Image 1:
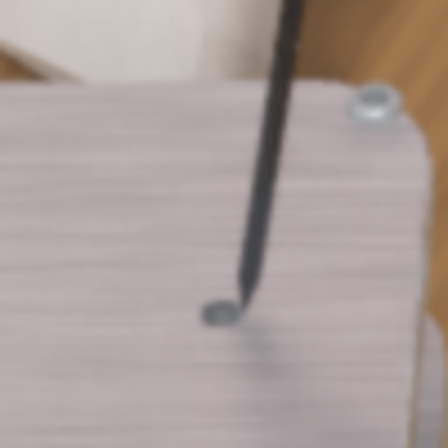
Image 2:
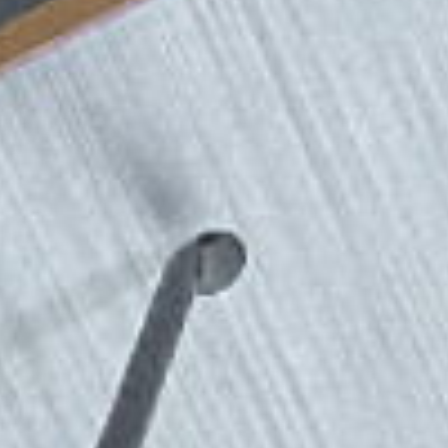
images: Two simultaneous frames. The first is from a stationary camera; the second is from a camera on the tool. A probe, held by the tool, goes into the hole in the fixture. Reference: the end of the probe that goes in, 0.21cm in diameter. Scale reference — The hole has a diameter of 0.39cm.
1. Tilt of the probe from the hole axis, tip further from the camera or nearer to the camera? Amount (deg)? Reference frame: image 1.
11 deg nearer

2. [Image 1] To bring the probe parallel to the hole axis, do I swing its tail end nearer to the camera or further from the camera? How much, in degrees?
11 deg nearer
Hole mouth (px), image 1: (221, 314)
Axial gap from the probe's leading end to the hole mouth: 0.2 mm
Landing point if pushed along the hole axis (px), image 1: (243, 312)
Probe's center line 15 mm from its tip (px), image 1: (269, 150)

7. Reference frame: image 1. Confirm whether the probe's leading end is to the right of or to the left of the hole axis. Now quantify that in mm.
1.9 mm right

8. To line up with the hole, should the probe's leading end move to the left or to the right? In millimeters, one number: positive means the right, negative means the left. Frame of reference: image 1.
-1.9
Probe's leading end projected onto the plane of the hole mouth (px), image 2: (194, 238)
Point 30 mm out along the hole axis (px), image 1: (192, 24)
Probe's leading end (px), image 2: (194, 240)
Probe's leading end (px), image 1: (243, 310)

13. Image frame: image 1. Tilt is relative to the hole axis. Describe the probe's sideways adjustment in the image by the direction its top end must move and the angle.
Left, 13°

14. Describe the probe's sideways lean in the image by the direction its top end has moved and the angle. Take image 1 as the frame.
Right, 13°
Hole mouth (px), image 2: (210, 263)

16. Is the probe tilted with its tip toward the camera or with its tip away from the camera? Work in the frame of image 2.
It's tilted 9° with its tip away from the camera.
